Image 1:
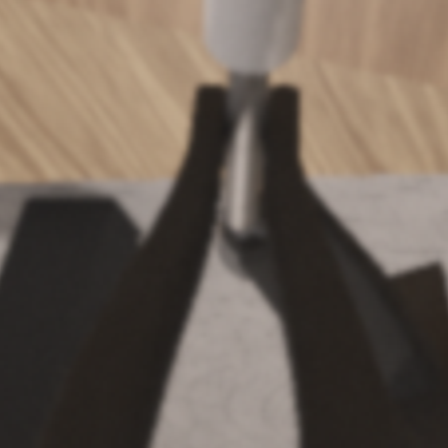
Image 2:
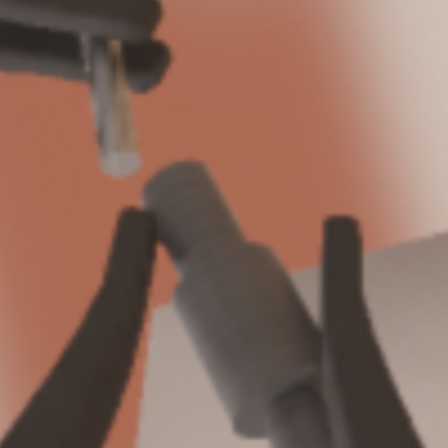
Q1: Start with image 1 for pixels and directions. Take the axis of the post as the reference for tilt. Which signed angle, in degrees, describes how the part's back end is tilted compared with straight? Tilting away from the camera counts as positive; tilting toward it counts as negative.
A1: +13.8°
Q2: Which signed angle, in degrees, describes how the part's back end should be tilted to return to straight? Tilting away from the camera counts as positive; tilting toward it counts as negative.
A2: -13.8°
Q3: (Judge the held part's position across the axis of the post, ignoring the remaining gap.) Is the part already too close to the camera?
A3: No
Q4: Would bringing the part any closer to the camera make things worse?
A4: No
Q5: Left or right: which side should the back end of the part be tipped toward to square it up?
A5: Right
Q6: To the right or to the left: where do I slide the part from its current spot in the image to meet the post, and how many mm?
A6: To the left, 4 mm
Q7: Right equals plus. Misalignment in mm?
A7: 4 mm
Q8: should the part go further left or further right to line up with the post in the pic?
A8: further left
